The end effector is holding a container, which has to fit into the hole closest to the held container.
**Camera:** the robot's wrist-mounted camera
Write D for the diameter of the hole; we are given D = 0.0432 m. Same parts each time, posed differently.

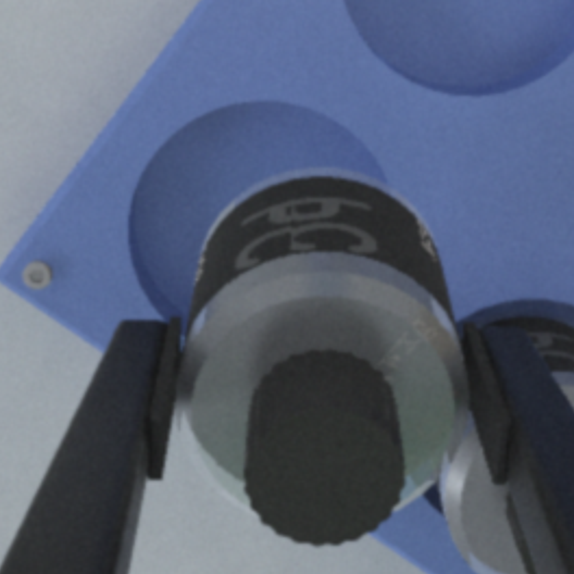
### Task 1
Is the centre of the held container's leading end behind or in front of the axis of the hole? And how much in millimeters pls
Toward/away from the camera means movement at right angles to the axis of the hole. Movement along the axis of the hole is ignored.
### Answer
in front, 1 mm

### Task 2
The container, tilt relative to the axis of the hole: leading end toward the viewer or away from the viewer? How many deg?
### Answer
toward, 7.9°

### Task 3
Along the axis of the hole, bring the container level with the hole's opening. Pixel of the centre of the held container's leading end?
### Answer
[315, 227]

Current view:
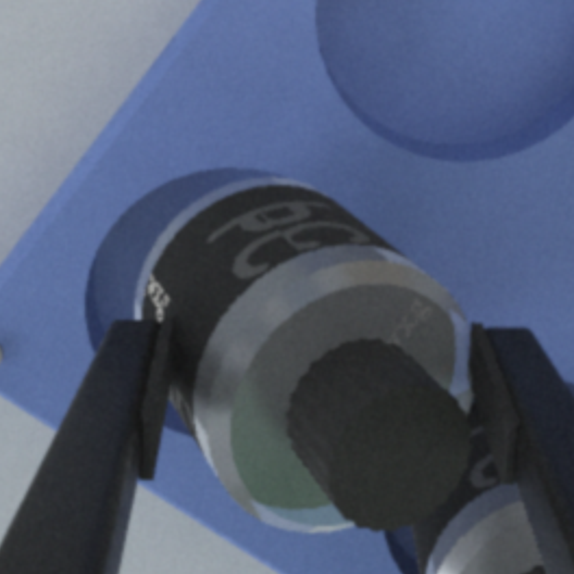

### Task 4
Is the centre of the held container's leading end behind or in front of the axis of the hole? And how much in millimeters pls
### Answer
in front, 6 mm

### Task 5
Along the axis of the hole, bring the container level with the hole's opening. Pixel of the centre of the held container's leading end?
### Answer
[251, 273]

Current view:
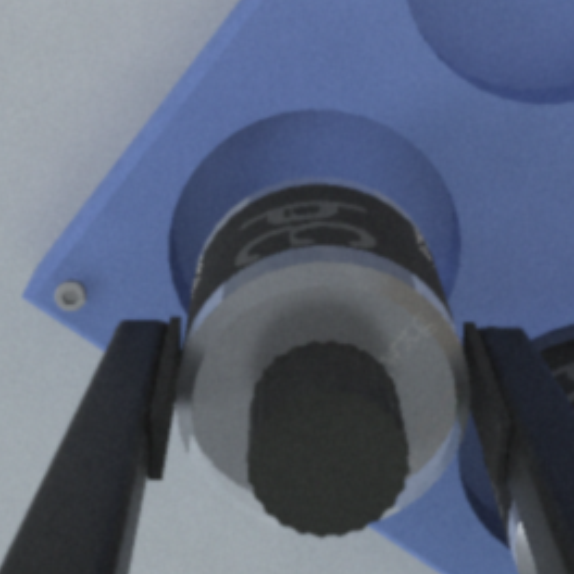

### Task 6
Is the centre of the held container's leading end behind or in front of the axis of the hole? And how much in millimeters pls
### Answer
behind, 3 mm

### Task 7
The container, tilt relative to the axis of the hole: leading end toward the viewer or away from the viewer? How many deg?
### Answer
0.0°

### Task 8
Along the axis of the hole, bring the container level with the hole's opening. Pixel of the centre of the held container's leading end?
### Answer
[314, 268]

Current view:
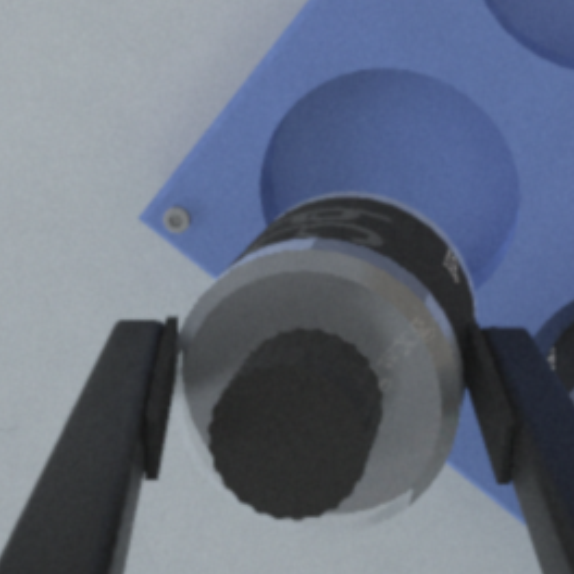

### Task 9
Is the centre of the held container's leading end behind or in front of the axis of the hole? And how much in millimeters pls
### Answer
behind, 6 mm

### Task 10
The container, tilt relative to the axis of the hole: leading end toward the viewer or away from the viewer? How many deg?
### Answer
away, 6.2°

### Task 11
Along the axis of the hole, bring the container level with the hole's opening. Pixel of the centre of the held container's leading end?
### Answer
[384, 233]
